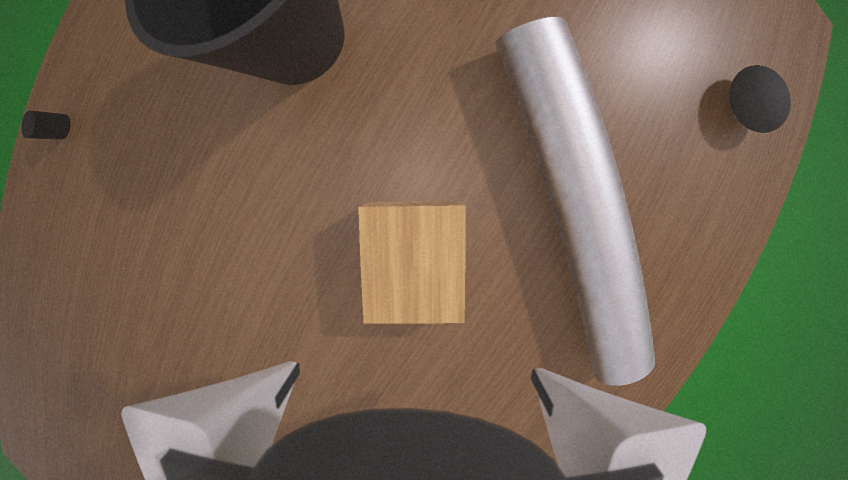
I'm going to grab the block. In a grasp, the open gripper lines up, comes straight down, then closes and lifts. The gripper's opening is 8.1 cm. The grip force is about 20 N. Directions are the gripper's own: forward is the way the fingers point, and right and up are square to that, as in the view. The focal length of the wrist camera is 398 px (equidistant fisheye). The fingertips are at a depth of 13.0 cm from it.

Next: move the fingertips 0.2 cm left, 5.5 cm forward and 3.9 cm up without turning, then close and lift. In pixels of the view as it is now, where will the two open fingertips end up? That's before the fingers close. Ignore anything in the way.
(327, 234) and (505, 239)

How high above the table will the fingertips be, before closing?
1.6 cm

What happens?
It's held firmly, and lifts cleanly.

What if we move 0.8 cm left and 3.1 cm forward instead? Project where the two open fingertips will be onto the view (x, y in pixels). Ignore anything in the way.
(302, 333) and (493, 339)

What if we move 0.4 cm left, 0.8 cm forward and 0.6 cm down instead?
(297, 372) and (513, 379)

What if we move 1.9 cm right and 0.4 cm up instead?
(352, 362) and (582, 362)

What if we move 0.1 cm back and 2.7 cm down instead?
(306, 431) and (521, 437)
